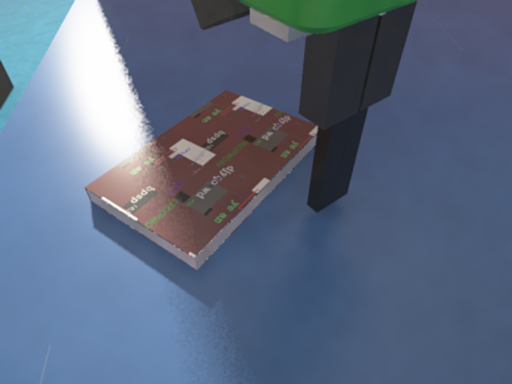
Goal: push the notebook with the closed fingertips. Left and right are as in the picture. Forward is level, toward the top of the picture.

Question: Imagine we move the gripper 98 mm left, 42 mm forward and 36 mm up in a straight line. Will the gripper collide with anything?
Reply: No
